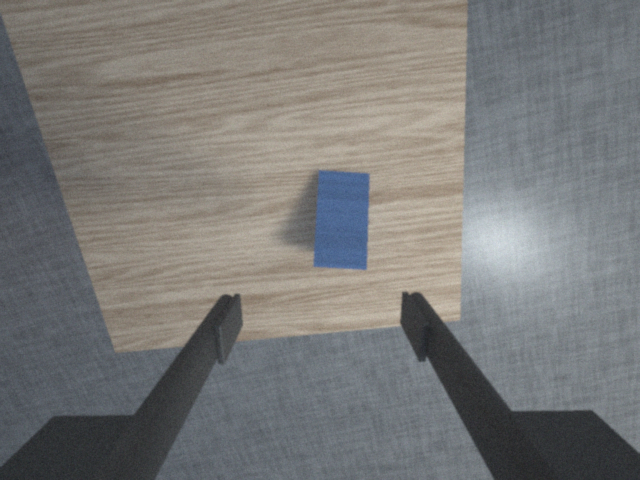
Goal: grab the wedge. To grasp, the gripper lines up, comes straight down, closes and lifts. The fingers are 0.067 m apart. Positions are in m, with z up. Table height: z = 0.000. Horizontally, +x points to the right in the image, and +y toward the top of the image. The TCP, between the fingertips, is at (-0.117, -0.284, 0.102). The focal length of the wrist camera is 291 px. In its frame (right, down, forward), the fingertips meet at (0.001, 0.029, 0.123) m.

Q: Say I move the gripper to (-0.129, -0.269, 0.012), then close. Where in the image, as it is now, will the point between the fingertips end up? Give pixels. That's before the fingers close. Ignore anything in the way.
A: (303, 227)

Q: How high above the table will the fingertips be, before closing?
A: 0.012 m

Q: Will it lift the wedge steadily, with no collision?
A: No.

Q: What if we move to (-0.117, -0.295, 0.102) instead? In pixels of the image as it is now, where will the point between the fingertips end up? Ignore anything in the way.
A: (321, 332)

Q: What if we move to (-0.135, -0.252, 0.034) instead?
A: (291, 207)

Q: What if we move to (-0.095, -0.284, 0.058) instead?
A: (359, 269)

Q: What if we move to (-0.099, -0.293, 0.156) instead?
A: (393, 447)
